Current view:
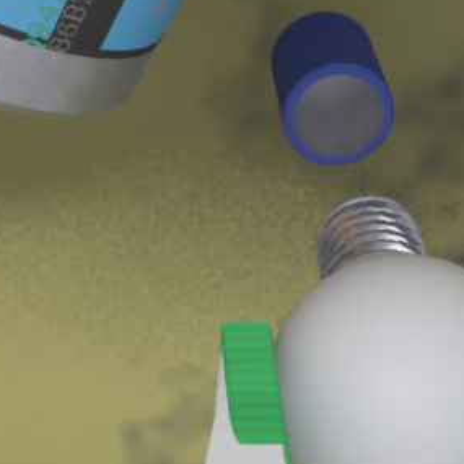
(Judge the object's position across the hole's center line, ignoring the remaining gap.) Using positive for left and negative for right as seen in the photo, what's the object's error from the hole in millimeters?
+0.9 mm
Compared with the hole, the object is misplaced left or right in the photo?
Left
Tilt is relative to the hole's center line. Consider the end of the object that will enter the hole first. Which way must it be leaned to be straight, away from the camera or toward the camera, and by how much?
Away from the camera, 2°
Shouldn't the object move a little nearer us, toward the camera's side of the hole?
No
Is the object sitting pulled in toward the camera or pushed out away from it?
Pulled in toward the camera, 3.7 mm.
